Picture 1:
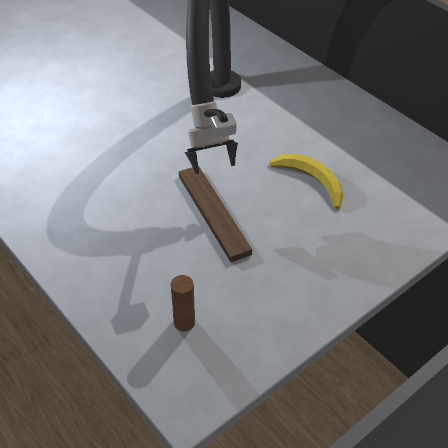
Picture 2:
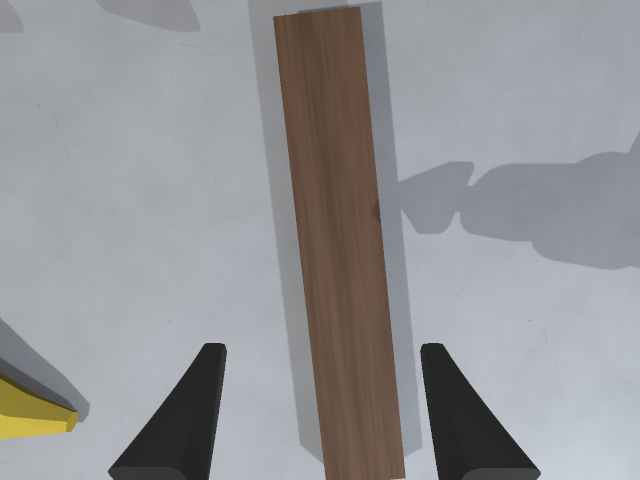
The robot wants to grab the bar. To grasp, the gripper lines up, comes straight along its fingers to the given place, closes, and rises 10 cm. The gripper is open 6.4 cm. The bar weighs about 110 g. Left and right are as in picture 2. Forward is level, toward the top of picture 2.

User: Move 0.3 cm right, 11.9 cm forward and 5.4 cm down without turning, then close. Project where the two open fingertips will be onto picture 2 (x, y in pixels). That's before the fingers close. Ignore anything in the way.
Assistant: [258, 41] and [404, 40]

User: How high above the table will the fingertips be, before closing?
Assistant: 4.4 cm

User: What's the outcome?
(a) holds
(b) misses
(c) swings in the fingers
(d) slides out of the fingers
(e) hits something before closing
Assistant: b

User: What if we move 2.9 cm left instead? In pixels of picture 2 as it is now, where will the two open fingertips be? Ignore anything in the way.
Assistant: [137, 347] and [331, 348]

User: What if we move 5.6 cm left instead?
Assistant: [56, 347] and [249, 347]

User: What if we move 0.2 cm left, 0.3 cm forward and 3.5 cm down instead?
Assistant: [241, 312] and [395, 312]

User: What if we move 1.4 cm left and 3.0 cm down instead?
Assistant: [210, 321] and [368, 321]
